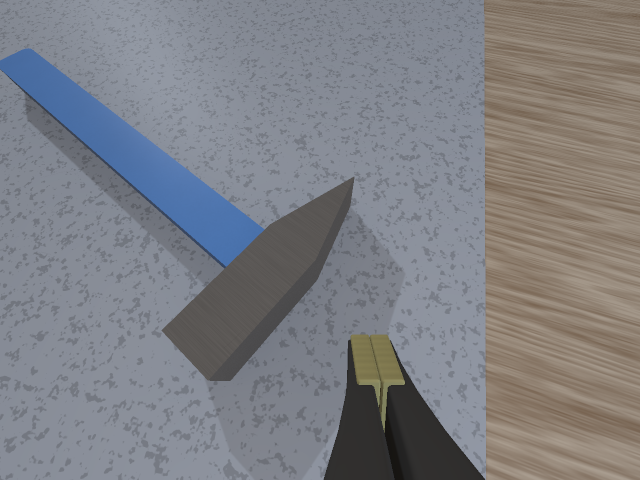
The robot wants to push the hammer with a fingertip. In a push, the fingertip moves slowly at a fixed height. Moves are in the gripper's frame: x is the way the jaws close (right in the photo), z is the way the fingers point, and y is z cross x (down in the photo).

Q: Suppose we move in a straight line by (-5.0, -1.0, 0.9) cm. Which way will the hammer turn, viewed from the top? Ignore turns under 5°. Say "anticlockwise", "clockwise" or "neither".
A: clockwise
